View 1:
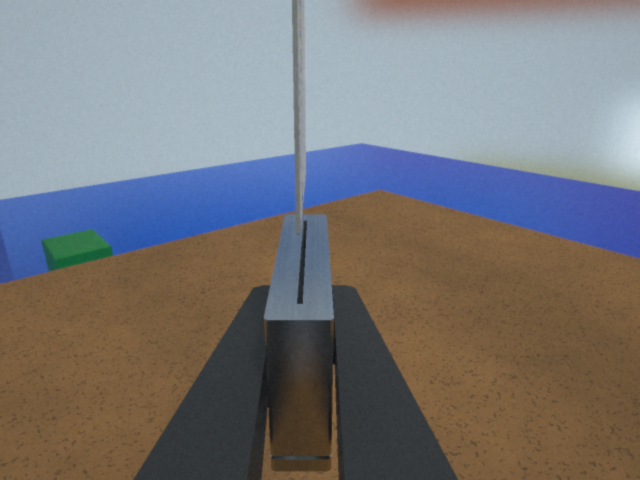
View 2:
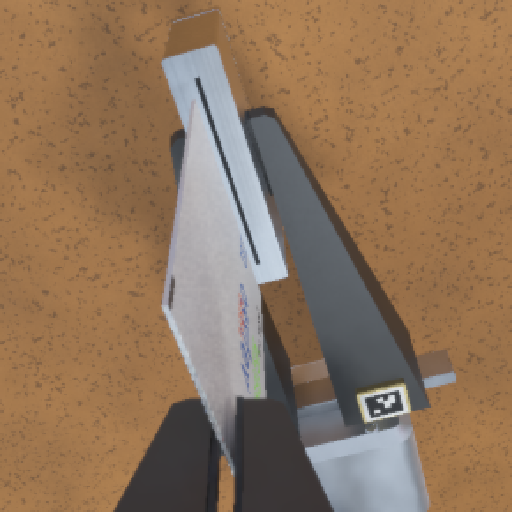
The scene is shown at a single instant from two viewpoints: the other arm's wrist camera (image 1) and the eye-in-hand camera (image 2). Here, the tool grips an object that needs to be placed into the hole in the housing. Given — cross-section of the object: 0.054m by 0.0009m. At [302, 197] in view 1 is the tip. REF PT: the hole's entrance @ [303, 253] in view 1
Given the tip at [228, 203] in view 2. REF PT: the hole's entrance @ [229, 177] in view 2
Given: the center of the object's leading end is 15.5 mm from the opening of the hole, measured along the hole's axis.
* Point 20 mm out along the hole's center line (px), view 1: [302, 179]
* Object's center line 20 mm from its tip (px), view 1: [301, 115]
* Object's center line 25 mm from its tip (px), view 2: [227, 253]
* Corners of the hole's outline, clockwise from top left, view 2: [195, 82], [200, 81], [259, 260], [255, 261]
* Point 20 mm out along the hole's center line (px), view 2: [229, 211]
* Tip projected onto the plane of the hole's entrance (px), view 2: [229, 177]
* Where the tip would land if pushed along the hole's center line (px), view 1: [302, 253]

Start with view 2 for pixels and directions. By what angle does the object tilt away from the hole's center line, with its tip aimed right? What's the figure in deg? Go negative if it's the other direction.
0

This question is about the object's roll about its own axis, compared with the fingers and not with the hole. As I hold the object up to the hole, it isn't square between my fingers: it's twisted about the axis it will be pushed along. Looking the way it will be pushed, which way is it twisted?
Counterclockwise

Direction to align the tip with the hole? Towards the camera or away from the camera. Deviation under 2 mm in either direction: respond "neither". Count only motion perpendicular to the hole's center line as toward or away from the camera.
neither
